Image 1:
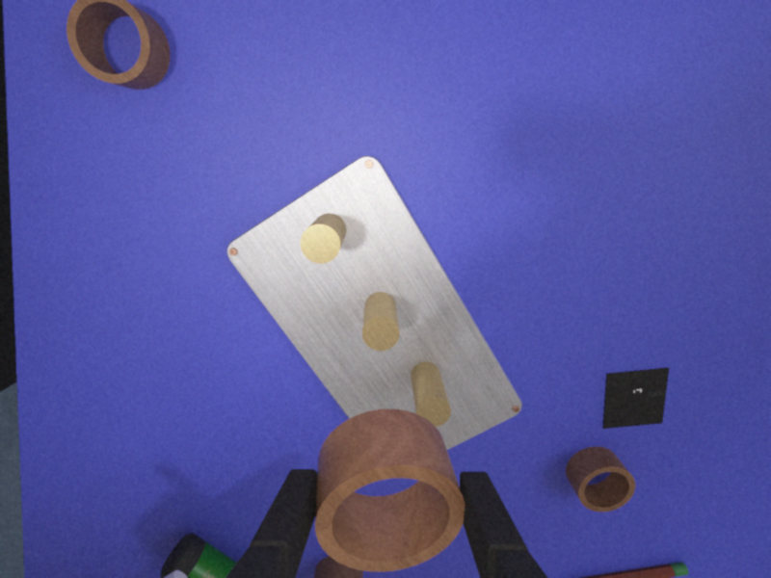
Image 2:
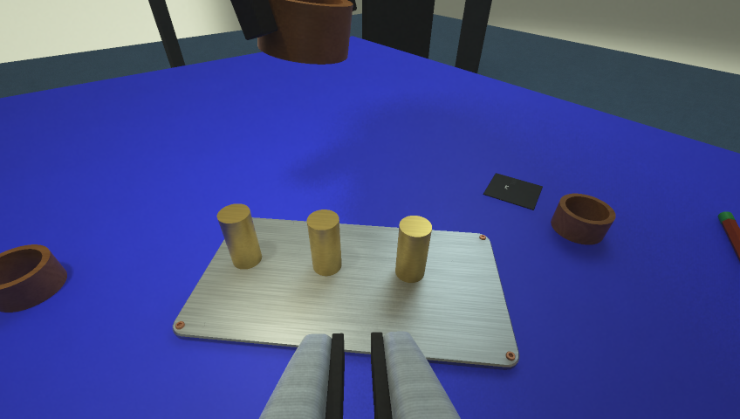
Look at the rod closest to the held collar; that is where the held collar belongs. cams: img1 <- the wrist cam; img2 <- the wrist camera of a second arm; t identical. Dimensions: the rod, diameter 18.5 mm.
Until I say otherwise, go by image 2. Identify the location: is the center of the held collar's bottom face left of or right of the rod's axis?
Left
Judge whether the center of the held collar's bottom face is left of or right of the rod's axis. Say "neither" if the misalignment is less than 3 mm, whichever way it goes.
neither
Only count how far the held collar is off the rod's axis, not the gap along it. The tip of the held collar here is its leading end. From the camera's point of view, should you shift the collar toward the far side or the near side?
The near side
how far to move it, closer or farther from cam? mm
closer, 1.2 mm
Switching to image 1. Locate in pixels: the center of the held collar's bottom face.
[382, 459]
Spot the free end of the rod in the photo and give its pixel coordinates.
[380, 334]
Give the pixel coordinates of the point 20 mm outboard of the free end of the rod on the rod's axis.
[381, 352]
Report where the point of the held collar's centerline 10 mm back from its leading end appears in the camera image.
[386, 489]
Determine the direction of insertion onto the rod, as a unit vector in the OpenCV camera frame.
[-0.01, -0.30, 0.95]
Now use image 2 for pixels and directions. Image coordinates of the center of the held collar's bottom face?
[303, 51]
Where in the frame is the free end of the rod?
[323, 219]
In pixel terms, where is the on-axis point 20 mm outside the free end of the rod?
[320, 191]
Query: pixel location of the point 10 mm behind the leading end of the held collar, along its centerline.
[304, 23]
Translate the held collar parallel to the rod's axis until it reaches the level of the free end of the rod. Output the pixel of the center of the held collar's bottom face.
[320, 218]
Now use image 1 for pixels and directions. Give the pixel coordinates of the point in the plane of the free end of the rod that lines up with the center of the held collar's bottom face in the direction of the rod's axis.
[380, 330]
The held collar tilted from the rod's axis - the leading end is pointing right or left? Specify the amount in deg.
5.7° left
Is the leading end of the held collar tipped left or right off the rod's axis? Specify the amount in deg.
5.7° left
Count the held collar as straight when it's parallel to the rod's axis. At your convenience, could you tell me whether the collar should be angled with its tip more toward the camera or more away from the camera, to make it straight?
Away
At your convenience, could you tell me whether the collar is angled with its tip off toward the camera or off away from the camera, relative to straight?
Toward
